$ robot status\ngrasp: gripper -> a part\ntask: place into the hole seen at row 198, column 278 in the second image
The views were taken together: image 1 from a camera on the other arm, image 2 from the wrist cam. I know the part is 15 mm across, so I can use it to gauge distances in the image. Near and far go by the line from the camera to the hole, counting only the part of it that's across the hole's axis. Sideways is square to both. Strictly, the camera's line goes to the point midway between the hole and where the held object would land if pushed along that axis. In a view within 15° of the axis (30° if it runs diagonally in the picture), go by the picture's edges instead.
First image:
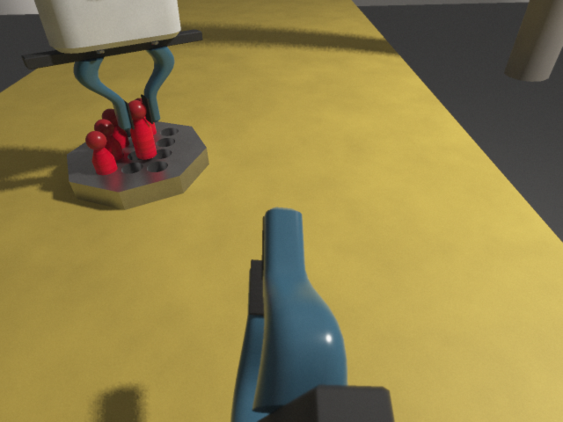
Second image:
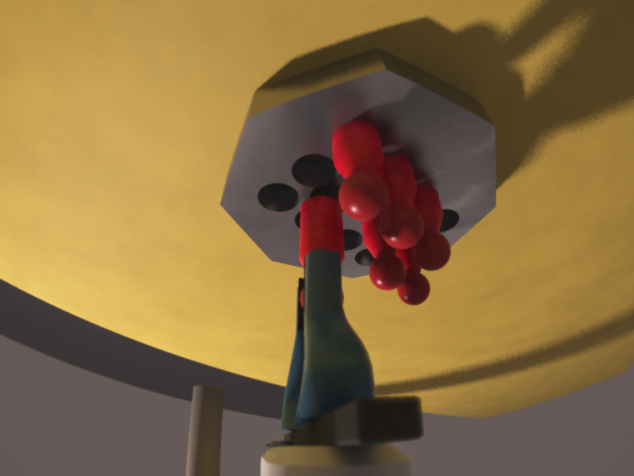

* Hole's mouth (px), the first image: [157, 166]
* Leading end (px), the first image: [146, 154]
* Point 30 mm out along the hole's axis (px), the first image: [147, 129]
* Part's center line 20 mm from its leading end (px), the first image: [141, 130]
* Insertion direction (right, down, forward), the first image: [0.02, 0.77, 0.64]
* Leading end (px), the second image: [321, 208]
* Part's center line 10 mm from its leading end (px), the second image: [321, 230]
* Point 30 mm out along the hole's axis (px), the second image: [272, 268]
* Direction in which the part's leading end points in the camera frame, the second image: [0.00, -0.83, 0.56]
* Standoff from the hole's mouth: 3.2 mm
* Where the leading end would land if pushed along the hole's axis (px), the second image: [321, 201]
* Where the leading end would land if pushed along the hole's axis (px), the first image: [147, 158]
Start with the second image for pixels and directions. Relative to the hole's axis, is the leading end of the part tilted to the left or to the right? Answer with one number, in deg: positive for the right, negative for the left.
0
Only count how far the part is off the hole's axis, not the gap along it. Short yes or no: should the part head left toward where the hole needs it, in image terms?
Yes
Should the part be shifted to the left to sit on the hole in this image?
Yes
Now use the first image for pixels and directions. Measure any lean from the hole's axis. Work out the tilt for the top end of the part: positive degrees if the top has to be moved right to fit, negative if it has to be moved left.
-2°
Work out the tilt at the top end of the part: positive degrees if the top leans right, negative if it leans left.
+2°
